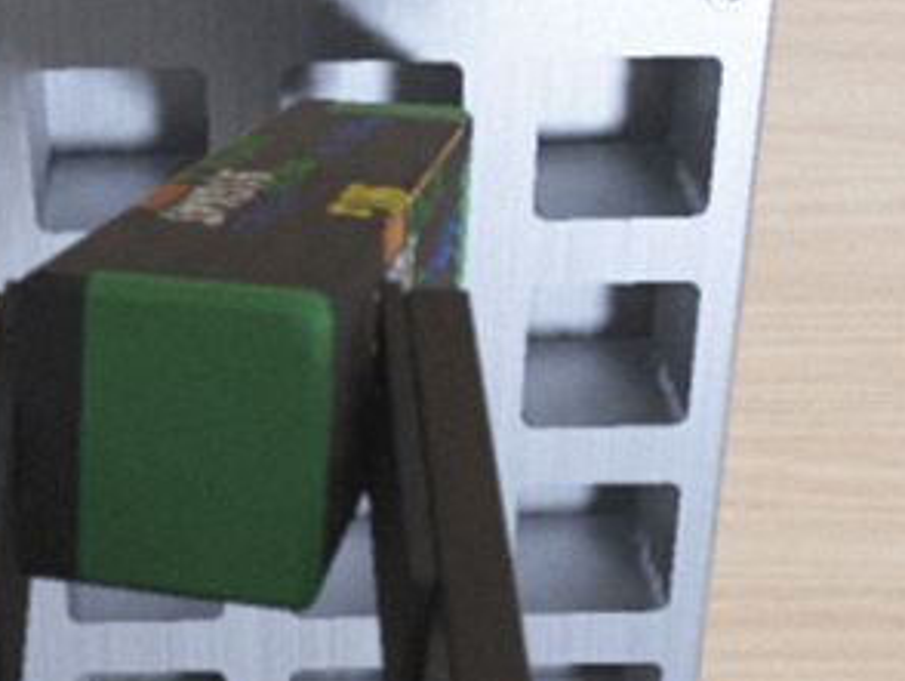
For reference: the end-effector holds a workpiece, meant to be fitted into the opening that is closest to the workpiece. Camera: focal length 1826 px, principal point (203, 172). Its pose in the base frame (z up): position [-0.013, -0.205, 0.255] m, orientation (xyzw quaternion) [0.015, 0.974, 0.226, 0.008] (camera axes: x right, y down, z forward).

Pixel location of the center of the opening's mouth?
(372, 145)
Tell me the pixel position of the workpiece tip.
(379, 191)
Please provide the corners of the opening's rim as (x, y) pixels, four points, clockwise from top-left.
(280, 64), (465, 59), (460, 223), (282, 228)
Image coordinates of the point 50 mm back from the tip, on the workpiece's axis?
(284, 302)
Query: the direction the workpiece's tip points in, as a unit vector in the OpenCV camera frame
[0.23, -0.16, 0.96]
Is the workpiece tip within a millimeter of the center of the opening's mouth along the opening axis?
No
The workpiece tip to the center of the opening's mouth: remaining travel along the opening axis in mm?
11 mm
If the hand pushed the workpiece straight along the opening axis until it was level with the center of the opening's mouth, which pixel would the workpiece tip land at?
(371, 145)
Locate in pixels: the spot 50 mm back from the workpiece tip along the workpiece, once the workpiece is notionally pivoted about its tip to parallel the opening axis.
(431, 488)
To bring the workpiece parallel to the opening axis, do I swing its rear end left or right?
Right
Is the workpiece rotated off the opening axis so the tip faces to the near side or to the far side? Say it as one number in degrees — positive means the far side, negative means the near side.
19
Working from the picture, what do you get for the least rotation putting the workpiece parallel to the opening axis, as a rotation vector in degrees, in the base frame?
[-17, -13, 0]
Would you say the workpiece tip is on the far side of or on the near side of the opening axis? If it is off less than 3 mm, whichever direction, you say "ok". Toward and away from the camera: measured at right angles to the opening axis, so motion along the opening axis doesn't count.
ok
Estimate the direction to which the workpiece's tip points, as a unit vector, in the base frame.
[-0.22, 0.29, -0.93]
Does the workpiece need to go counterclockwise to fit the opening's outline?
Yes
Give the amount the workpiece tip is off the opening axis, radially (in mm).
0 mm
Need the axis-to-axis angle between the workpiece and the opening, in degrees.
21 degrees
